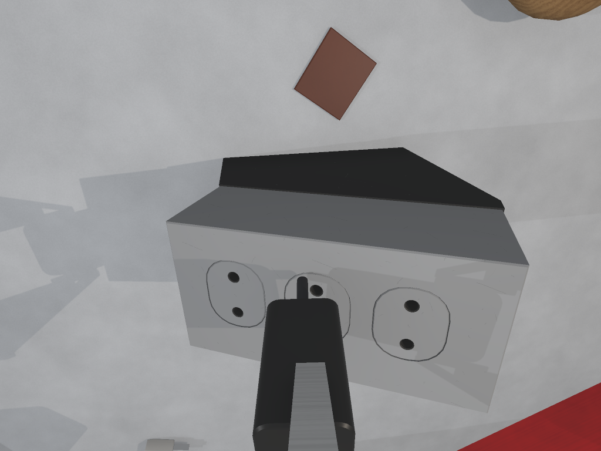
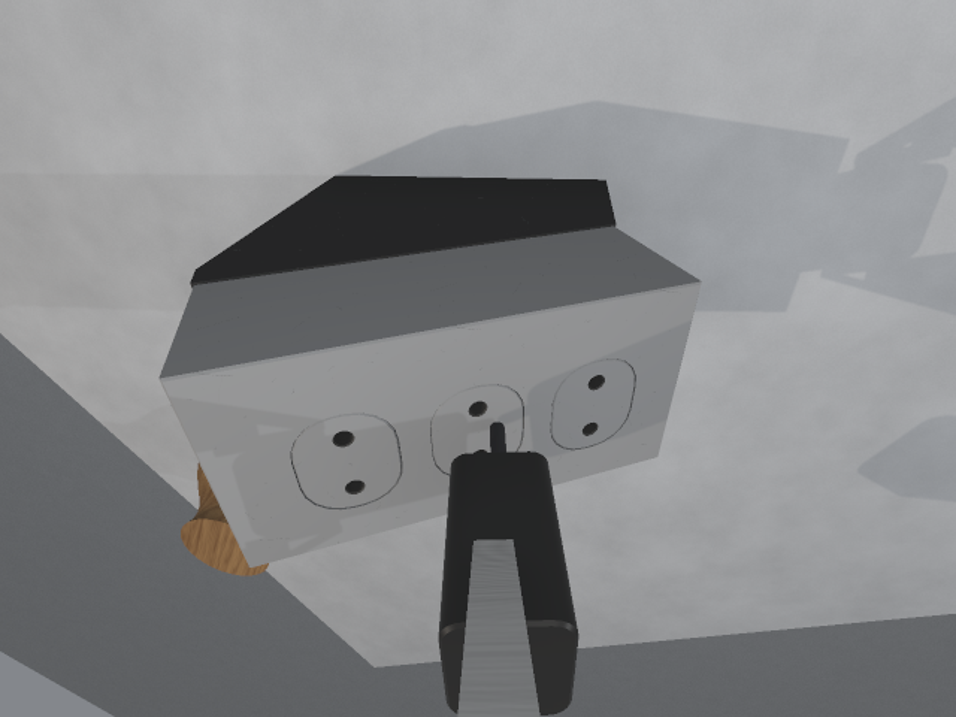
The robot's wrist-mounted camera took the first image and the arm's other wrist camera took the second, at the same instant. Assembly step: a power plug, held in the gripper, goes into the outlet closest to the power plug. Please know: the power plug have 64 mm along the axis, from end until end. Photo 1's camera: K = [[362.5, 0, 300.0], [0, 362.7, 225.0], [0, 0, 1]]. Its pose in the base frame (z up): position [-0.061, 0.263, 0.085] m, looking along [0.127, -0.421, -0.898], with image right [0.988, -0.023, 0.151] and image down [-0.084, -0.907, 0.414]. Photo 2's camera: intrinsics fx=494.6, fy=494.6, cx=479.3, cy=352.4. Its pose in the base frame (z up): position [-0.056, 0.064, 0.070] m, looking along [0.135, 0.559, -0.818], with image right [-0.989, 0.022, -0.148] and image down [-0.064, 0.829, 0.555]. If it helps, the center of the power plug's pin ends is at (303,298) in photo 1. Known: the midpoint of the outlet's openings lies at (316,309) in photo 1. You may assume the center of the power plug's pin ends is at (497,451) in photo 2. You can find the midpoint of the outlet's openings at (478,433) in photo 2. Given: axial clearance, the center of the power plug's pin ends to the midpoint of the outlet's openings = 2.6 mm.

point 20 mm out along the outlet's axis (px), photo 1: (302,342)
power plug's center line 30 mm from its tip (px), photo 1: (303,357)
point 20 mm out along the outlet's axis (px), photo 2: (501,483)
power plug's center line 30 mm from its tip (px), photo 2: (501,531)
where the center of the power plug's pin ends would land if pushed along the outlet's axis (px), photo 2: (494,445)
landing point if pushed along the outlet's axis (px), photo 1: (304,294)

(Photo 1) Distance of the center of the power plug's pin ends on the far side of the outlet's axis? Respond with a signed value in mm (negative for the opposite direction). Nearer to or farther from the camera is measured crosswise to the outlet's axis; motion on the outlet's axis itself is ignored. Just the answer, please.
-4

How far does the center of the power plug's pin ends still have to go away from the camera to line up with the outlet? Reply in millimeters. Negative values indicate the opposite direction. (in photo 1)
4

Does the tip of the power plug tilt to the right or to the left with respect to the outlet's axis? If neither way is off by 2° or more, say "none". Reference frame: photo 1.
left

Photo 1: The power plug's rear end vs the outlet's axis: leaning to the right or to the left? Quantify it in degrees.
right, 17.8°

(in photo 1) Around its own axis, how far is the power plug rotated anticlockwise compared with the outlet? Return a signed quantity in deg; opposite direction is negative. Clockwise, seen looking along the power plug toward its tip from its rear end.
0.0

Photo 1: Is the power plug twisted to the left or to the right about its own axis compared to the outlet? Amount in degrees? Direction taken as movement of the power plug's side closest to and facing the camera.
0.0°

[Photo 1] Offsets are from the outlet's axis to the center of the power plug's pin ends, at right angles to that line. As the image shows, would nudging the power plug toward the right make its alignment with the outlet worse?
No

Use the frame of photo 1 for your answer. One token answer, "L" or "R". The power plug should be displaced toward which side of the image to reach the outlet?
R

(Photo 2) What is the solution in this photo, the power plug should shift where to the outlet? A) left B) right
A

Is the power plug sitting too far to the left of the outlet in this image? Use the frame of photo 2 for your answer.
No
